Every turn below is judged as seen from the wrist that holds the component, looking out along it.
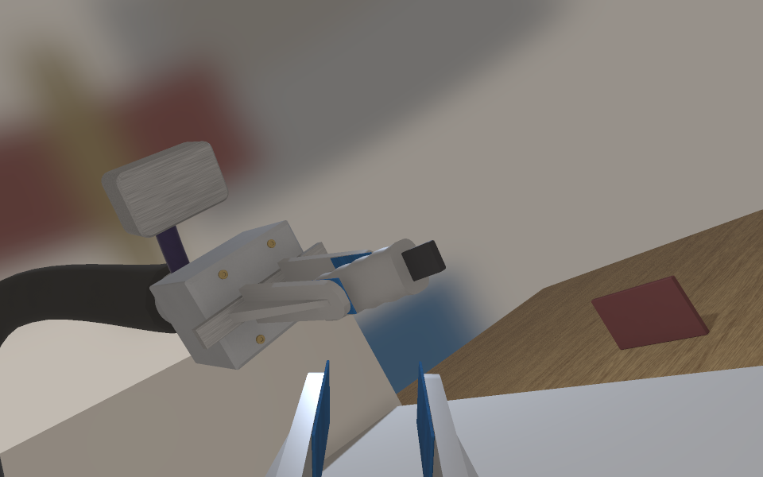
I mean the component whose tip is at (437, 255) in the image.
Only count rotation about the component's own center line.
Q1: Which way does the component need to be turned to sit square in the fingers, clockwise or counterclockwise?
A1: clockwise
